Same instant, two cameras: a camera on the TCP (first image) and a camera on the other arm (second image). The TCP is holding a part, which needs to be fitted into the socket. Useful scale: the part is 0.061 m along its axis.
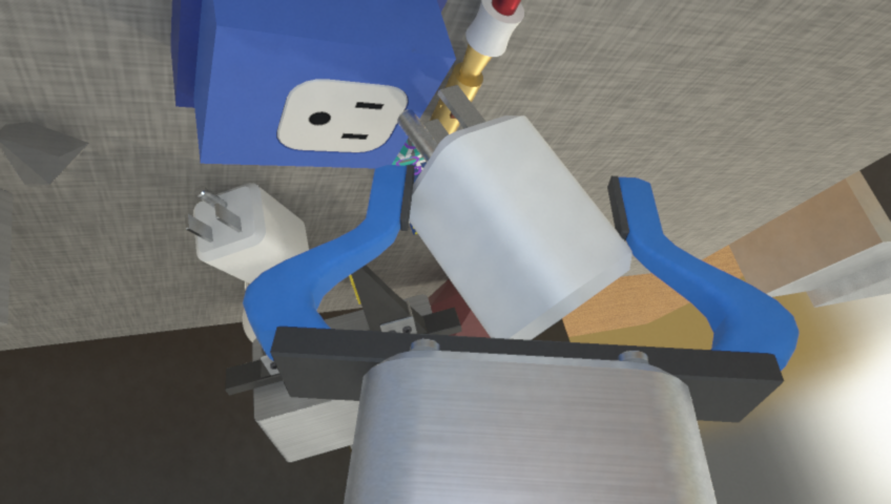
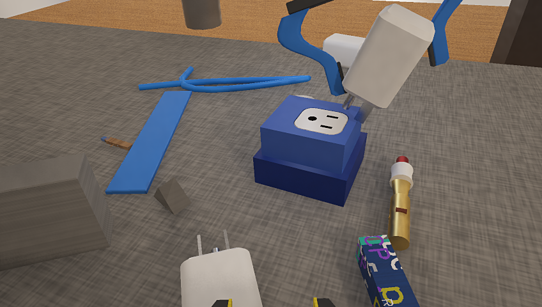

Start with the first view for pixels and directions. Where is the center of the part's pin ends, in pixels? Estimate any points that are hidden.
(421, 110)
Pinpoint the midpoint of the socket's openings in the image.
(342, 120)
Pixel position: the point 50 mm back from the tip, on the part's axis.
(541, 270)
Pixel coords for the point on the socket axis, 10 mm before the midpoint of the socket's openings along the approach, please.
(349, 153)
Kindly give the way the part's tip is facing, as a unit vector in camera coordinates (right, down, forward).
[-0.57, -0.80, 0.20]
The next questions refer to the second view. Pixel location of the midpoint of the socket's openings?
(321, 120)
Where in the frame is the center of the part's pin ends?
(353, 112)
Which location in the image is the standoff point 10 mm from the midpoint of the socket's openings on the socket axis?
(322, 105)
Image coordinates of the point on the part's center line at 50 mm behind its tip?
(398, 38)
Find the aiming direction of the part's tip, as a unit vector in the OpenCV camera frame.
[-0.32, 0.69, 0.65]
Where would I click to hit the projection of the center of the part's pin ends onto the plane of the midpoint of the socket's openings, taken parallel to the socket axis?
(352, 117)
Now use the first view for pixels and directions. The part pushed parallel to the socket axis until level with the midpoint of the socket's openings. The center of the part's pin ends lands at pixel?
(418, 99)
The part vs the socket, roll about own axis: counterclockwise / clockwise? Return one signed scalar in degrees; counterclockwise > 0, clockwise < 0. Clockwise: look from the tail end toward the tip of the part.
-1
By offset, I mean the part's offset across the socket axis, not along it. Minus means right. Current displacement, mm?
-20.0 mm
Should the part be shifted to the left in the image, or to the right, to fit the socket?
It should be shifted to the left.
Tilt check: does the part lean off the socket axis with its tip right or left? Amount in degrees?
left, 20 degrees
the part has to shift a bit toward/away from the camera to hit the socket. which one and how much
away, 1.2 mm
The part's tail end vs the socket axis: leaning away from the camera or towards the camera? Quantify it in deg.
away, 8 degrees
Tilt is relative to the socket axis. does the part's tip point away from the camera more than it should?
no
